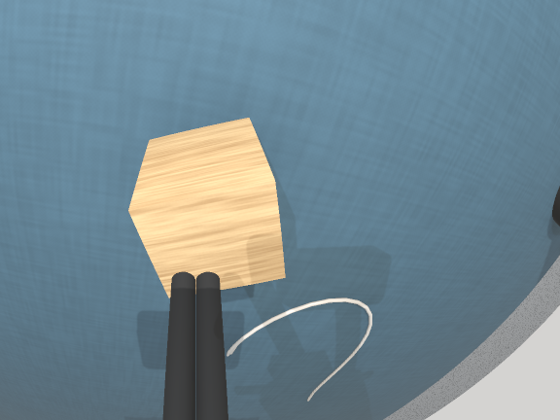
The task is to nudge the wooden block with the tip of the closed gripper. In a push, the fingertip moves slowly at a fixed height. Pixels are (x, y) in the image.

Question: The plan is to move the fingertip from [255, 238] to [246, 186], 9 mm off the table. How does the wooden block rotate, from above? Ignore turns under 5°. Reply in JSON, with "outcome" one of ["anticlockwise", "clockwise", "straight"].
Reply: {"outcome": "anticlockwise"}
